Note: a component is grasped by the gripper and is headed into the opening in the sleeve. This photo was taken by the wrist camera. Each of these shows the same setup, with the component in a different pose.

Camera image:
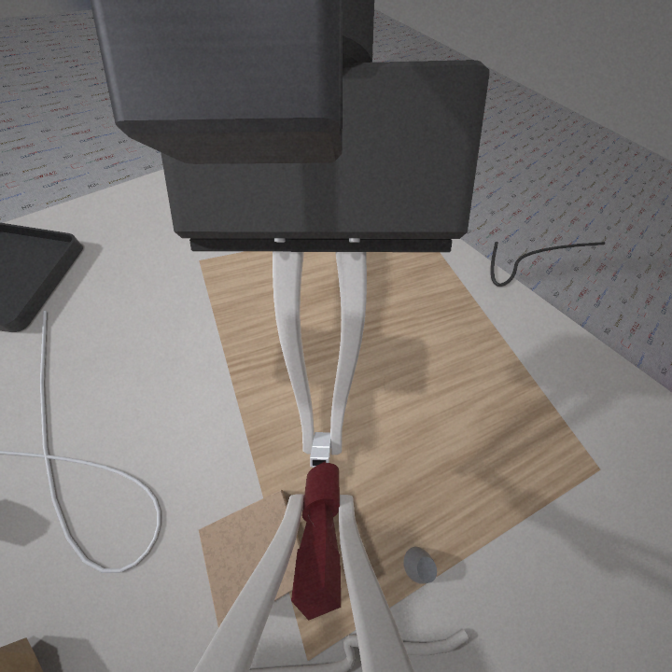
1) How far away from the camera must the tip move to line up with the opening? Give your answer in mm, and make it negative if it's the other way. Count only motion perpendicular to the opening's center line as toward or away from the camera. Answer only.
-0.1
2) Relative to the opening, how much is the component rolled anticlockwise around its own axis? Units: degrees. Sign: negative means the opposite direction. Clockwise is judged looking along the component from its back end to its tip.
30.2
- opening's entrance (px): (319, 462)

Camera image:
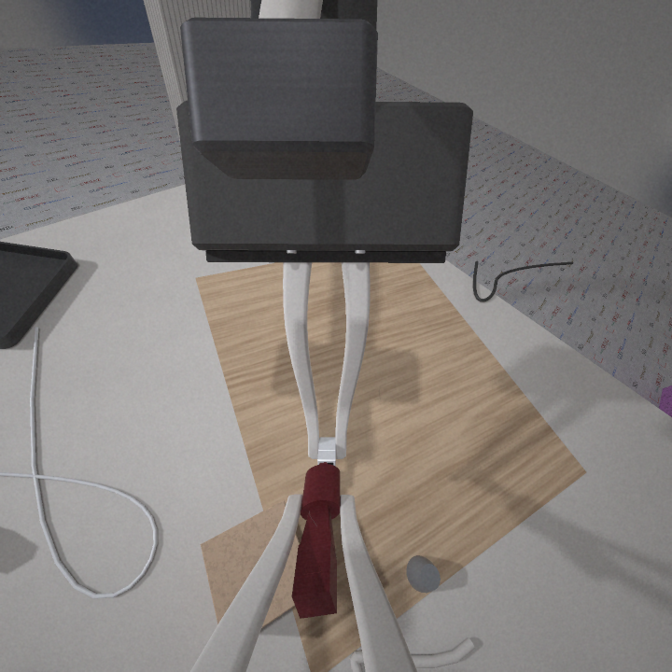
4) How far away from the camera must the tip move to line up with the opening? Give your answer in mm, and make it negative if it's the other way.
4.0
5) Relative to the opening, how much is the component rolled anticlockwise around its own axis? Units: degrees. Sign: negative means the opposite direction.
12.5
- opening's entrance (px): (326, 465)

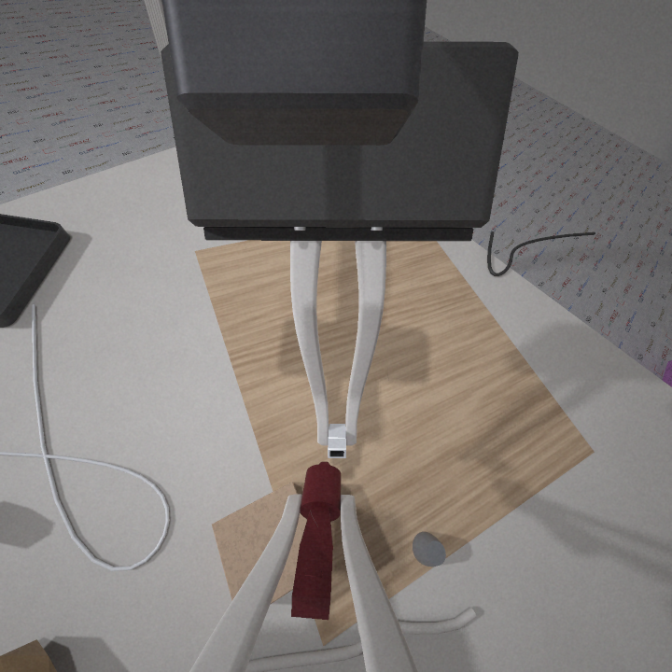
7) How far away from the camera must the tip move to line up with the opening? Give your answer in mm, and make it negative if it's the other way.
-4.3
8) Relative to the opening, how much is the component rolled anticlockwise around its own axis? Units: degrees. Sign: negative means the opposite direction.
-3.8
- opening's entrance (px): (337, 453)

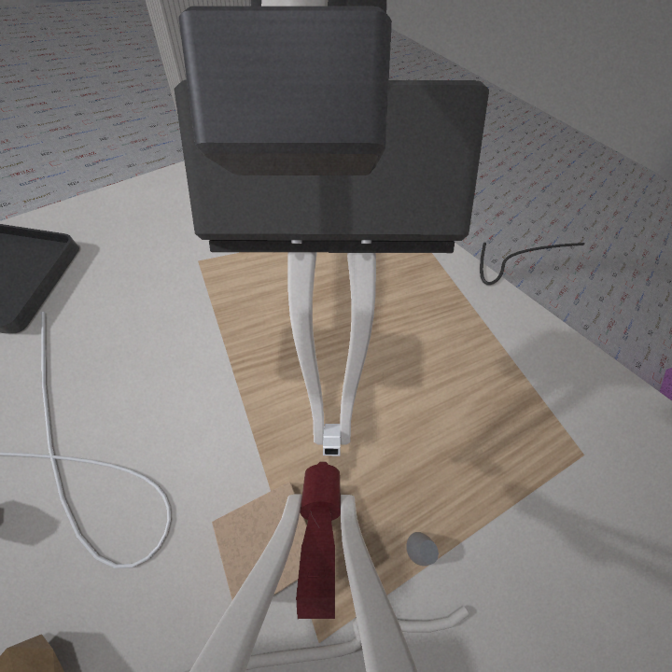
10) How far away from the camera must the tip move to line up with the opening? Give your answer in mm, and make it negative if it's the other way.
0.9
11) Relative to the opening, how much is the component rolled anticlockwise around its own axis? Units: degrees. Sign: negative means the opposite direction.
0.0
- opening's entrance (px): (331, 451)

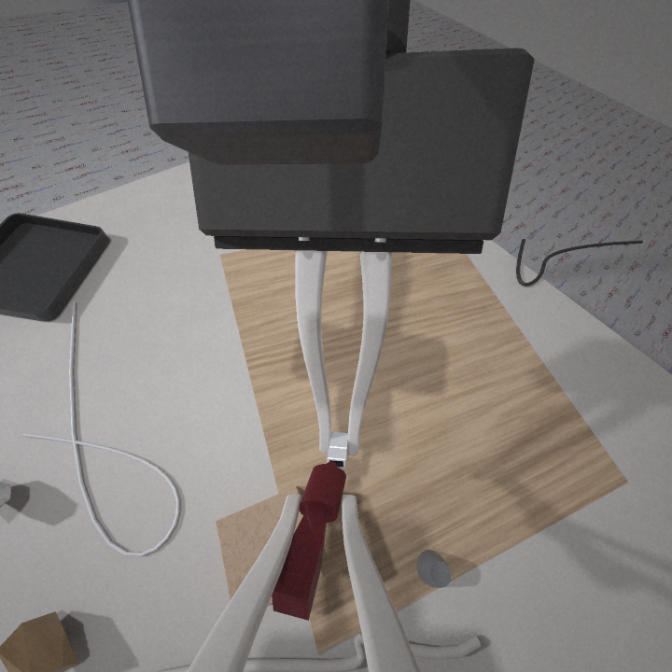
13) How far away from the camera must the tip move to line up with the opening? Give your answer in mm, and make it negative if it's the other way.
0.3
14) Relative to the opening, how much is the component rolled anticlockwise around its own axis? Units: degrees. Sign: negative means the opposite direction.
0.7
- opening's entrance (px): (336, 463)

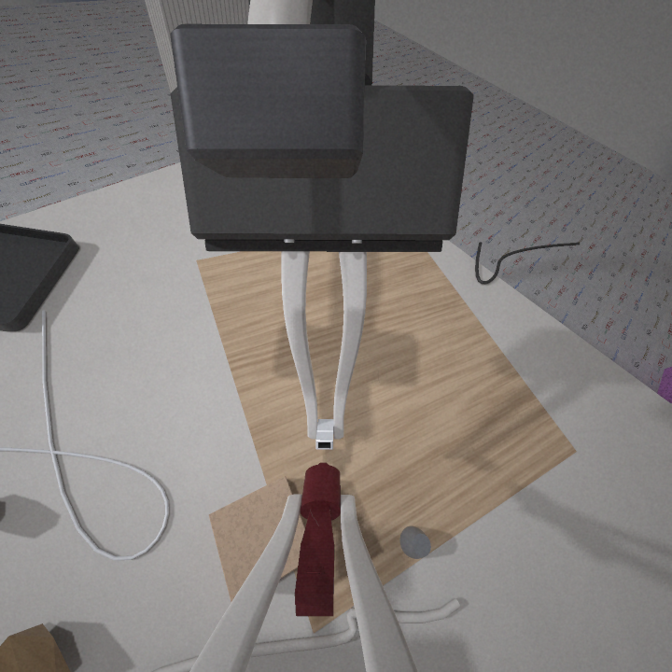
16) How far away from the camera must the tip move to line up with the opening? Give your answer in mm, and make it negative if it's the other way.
0.0
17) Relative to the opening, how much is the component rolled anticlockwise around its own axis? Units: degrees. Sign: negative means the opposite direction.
0.0
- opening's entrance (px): (324, 445)
